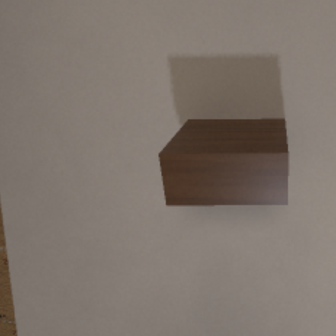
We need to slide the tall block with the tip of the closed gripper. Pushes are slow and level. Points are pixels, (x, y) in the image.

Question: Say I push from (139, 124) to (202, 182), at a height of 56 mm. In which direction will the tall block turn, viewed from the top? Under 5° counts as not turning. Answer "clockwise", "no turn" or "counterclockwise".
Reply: counterclockwise
